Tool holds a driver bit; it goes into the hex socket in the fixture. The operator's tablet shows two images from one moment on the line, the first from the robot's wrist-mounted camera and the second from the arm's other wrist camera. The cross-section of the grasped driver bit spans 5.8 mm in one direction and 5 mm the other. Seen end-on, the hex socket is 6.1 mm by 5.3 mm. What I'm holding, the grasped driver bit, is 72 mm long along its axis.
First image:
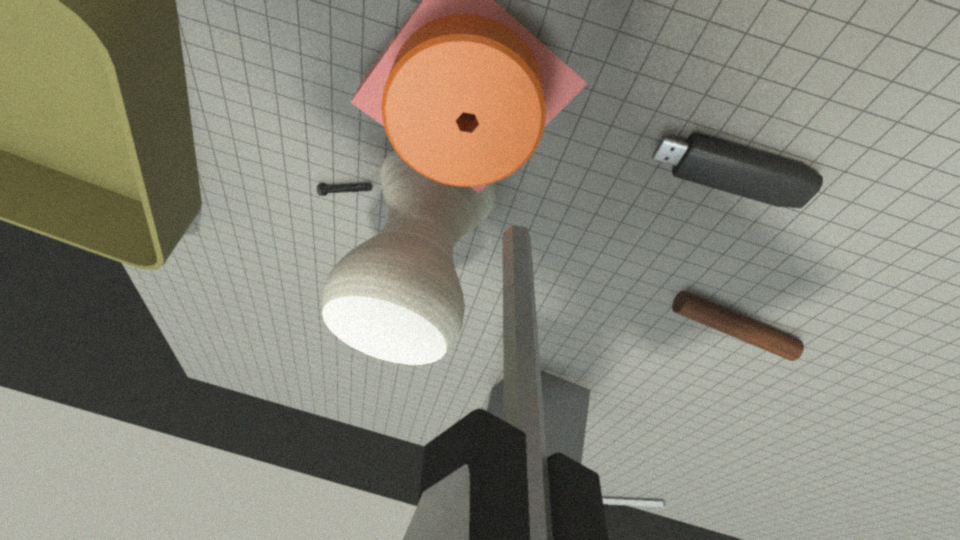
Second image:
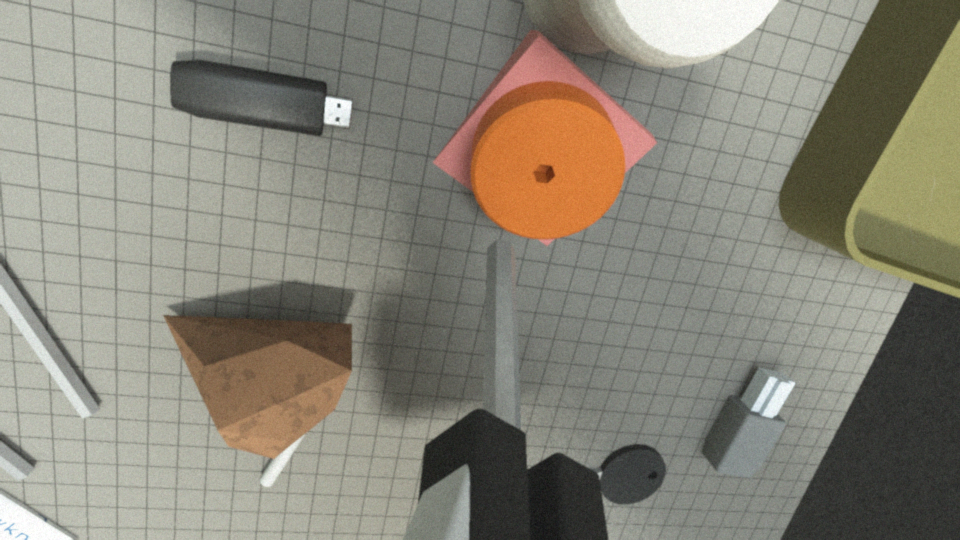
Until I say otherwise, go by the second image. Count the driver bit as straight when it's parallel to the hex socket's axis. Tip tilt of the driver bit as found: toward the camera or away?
As found, the tip is tilted 3° toward the camera.
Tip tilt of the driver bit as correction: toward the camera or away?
As correction, the tip should be tilted 3° away from the camera.
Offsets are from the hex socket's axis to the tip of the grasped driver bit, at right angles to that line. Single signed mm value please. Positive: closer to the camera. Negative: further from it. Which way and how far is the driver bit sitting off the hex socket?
5.0
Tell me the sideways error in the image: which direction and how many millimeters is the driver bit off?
Left, 11.7 mm
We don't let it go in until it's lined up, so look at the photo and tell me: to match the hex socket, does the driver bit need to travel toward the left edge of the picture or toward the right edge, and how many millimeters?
Toward the right edge, 11.7 mm
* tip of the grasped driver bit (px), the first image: (516, 235)
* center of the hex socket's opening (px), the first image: (467, 122)
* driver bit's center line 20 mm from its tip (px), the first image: (519, 301)
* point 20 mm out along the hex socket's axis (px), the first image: (462, 164)
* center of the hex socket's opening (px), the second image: (544, 173)
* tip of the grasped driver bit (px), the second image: (501, 249)
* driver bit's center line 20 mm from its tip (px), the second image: (501, 316)
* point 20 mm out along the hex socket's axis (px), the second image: (550, 212)
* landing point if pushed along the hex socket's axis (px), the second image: (498, 162)
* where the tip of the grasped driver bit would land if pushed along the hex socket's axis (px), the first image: (515, 135)
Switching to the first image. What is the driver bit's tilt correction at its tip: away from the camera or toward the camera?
The tip needs 3° toward the camera.
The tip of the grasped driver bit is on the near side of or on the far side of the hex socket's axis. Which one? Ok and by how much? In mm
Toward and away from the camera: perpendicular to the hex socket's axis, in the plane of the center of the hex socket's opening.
far side, 2.8 mm
